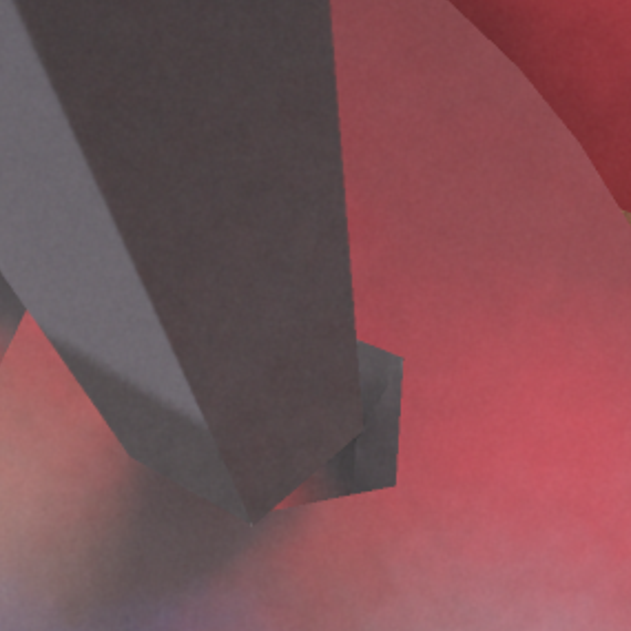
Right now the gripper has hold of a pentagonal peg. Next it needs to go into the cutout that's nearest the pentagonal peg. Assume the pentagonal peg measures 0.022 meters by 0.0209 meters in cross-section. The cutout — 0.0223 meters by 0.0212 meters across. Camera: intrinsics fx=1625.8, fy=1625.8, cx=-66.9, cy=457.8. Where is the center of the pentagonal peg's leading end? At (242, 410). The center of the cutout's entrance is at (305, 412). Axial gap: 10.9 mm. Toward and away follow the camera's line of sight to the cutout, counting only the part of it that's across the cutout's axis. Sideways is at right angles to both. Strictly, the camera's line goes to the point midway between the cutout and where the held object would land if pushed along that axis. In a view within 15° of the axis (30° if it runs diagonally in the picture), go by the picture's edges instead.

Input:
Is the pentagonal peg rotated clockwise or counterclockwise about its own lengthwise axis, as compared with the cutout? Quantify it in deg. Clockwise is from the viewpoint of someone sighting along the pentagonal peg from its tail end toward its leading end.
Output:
Counterclockwise, 28°
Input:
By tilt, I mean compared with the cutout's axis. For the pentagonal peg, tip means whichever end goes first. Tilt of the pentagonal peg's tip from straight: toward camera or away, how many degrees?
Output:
Away, 7°
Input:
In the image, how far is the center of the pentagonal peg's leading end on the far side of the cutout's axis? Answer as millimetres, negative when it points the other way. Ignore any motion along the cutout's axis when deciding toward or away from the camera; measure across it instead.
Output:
-6
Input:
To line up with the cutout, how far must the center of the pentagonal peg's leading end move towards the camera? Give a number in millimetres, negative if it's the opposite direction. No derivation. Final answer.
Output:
-6
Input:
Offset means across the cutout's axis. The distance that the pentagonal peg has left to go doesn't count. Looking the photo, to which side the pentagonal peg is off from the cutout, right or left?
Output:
Left
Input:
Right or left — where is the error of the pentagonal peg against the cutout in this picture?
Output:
Left
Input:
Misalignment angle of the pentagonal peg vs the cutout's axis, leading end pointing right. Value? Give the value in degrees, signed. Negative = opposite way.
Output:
9
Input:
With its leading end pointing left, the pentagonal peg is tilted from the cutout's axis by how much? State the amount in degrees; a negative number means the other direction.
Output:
-9
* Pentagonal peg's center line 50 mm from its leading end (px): (176, 227)
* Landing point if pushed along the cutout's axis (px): (231, 442)
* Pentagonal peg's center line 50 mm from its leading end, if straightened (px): (316, 182)
